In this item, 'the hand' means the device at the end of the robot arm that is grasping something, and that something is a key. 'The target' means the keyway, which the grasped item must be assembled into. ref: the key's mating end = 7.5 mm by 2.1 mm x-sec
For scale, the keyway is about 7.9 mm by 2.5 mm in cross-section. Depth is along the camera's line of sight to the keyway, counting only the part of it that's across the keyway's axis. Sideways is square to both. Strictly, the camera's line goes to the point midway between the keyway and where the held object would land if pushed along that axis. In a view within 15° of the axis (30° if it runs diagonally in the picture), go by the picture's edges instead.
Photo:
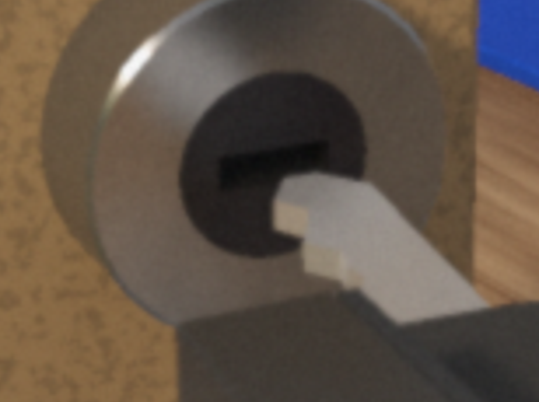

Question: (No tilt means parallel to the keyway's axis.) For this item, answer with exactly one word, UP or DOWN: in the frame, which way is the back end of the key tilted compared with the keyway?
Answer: DOWN

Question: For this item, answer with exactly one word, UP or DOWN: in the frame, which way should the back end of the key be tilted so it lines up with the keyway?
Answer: UP

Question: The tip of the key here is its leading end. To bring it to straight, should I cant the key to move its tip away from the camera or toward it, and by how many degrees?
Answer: Tip toward the camera, 2°

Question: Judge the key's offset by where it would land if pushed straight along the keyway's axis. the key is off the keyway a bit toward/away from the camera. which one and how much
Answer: away, 0.6 mm
